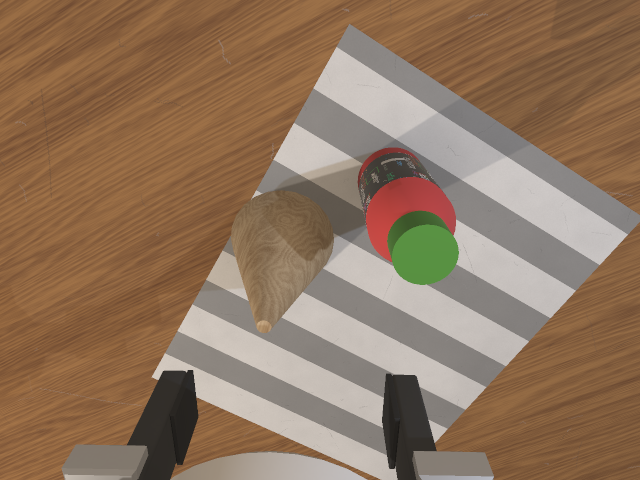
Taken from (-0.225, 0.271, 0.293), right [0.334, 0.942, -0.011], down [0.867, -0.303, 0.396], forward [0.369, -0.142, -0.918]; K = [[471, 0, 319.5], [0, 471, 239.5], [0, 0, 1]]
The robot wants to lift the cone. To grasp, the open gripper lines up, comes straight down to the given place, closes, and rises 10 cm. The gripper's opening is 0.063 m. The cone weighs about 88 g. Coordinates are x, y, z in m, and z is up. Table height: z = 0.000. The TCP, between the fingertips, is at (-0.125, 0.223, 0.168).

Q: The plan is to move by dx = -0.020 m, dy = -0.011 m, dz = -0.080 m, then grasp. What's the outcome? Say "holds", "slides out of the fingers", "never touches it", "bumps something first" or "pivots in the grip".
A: never touches it

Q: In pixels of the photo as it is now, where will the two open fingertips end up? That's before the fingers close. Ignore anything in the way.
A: (200, 252) and (331, 254)

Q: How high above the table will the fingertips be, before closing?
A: 0.088 m
